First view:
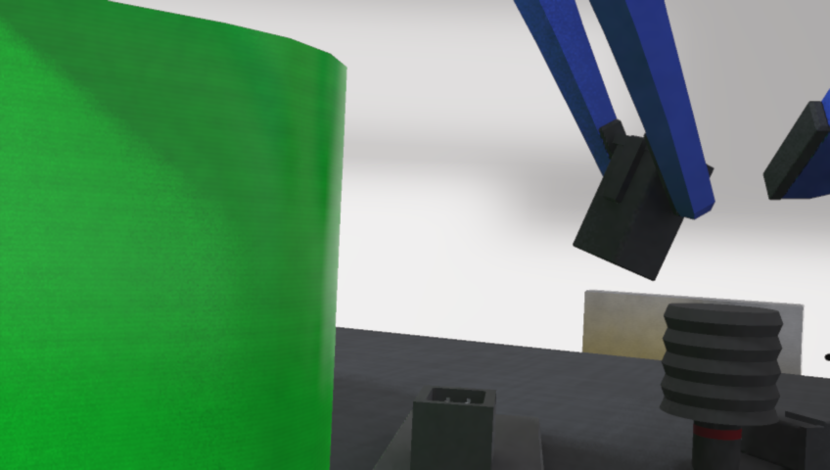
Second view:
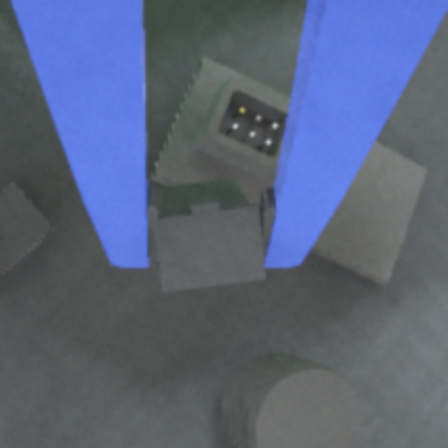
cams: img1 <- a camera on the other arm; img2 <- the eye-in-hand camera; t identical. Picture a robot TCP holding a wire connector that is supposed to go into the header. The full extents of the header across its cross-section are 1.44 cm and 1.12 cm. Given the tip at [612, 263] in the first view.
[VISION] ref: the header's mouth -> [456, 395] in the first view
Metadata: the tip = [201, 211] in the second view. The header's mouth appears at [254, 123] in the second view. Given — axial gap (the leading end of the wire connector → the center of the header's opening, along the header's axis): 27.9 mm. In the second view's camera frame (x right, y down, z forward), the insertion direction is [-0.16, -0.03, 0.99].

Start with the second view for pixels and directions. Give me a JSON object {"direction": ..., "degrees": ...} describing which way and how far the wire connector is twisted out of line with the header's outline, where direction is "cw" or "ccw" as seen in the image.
{"direction": "ccw", "degrees": 32}
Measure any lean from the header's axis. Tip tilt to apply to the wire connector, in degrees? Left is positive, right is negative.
+9°
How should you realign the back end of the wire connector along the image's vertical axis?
Tilt it up
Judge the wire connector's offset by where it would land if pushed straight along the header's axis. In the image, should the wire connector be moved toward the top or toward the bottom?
Top
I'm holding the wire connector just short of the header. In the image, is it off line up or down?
down
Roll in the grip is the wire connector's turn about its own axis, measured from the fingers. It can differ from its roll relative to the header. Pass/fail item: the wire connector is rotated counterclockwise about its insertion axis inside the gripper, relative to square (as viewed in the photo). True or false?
True
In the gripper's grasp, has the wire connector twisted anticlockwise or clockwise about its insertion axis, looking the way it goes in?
Anticlockwise
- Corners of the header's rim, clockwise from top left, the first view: [432, 387], [486, 390], [483, 404], [424, 400]
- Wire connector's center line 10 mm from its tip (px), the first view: [634, 214]
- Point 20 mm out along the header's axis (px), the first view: [461, 295]
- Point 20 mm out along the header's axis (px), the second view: [283, 102]
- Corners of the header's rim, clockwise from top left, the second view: [234, 88], [291, 115], [274, 158], [216, 131]
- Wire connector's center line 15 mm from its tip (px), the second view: [206, 234]
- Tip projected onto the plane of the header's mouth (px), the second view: [173, 223]
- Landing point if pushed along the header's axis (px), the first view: [605, 413]
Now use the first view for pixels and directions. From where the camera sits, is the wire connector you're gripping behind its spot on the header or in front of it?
In front
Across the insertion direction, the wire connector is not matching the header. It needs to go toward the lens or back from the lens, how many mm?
Back from the lens, 7.9 mm.
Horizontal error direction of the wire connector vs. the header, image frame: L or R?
R
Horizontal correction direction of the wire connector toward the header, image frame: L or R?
L
